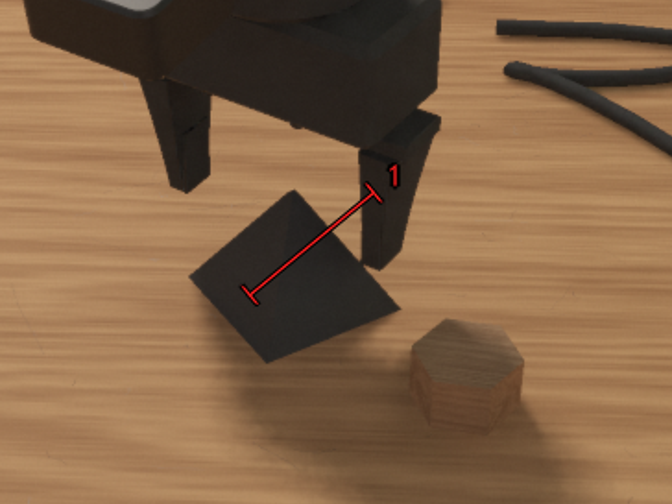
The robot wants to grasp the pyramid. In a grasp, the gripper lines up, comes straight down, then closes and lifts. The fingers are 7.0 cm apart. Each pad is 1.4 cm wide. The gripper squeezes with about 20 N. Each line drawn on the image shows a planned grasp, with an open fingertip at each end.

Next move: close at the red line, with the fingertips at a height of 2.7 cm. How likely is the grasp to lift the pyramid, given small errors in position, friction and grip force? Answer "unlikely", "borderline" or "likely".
unlikely
